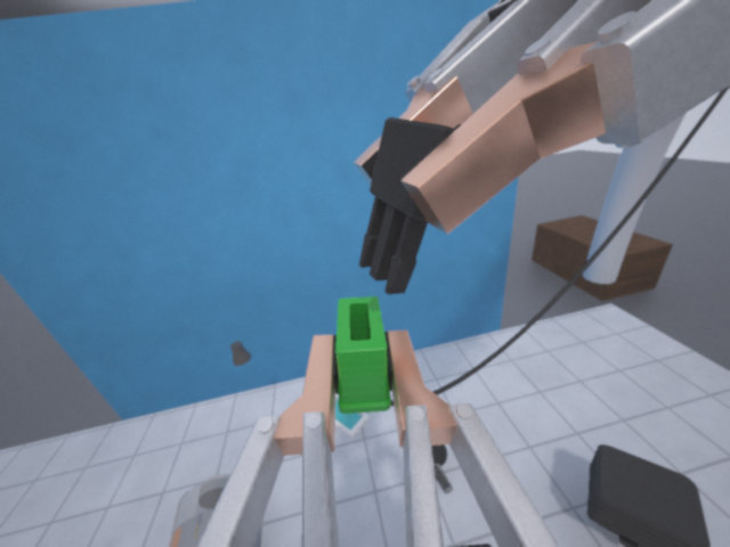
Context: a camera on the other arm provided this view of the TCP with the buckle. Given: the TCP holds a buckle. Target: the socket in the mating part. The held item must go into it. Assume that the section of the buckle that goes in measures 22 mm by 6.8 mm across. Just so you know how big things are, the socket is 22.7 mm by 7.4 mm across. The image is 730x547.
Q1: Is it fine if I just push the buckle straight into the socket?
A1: Not yet. Swing the buckle's rear end 15° left and 2° toward the camera, pivoting on its tip. Twist it 25° clockwise, as seen from its rear end. Shift the buckle 7.9 mm left and 3.1 mm away from the camera. Then slide it straight in.
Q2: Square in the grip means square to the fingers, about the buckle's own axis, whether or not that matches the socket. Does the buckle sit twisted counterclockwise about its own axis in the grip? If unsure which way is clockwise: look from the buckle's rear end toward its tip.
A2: yes
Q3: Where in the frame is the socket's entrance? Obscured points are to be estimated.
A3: x=359, y=320
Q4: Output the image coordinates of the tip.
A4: x=380, y=278
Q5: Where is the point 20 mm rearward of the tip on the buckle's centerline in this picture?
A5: x=396, y=220
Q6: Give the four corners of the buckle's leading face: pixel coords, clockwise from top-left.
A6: x=358, y=264, x=374, y=264, x=405, y=293, x=387, y=294
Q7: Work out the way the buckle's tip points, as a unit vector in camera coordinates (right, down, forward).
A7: [-0.22, 0.87, 0.44]
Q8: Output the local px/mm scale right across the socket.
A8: 2.7
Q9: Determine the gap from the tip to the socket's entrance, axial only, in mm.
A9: 19.4 mm
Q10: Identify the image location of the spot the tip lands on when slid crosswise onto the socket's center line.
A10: x=356, y=274
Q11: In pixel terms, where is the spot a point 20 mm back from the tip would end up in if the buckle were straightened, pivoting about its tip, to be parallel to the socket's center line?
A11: x=379, y=219
